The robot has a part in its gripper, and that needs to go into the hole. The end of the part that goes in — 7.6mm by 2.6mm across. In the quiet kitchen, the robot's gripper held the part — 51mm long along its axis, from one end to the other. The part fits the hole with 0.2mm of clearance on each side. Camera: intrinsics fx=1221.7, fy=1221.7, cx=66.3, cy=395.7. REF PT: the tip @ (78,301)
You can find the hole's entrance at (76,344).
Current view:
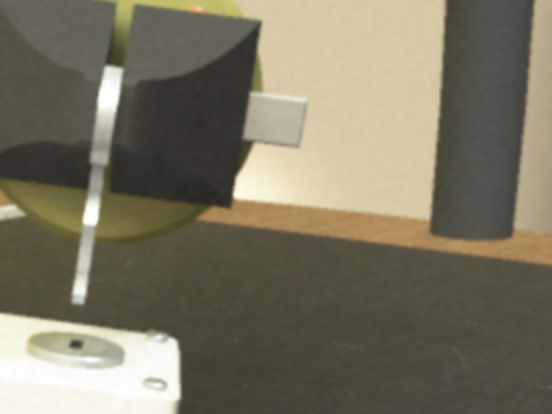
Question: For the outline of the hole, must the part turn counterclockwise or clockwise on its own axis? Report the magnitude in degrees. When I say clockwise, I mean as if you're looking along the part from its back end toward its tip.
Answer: Unclear from this view: somewhere between 15 degrees clockwise and 13 degrees counterclockwise. I'd look again from closer, or from another side.
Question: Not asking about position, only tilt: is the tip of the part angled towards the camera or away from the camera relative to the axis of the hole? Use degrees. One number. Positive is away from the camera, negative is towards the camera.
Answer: +9
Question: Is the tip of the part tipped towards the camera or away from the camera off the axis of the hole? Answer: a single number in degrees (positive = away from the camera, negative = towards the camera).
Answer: +9
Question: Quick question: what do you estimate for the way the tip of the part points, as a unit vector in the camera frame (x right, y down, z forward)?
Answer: [-0.14, 0.89, 0.44]
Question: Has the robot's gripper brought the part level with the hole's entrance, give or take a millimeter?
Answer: no
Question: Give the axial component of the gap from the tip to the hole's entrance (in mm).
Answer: 9.8
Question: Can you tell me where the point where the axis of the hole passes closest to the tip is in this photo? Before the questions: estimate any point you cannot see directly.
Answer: (81,302)
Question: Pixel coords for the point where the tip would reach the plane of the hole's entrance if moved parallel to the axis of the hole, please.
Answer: (72,343)
